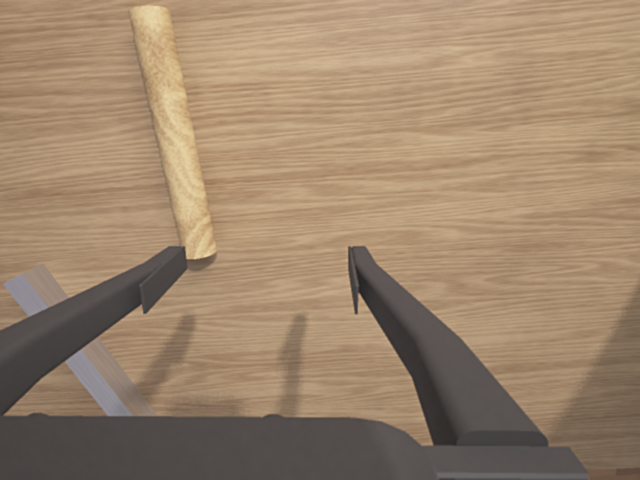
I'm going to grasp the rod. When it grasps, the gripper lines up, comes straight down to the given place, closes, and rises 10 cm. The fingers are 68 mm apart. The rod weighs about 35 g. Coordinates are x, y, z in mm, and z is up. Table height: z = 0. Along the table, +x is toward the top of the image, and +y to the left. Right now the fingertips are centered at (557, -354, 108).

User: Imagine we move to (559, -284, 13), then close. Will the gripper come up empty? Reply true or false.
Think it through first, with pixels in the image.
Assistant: Open fingertips: (128, 205) and (232, 205)
Their height above the table: 13 mm
Way in: clear.
The fingers overlap it by 10 mm from their tips.
Width at the pads: 22 mm
Once gripped, the pads press on it about 10° from head-on.
Weight: about 35 g
Center of mass: (177, 142), 40 mm horizontally from the middle of where it's gripped
The pads can hold that.
Answer: false

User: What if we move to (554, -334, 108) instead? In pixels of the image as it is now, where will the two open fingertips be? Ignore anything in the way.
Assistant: (141, 265) and (300, 265)

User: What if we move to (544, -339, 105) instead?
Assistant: (156, 283) and (312, 284)

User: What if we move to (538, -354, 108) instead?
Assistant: (191, 300) and (347, 300)
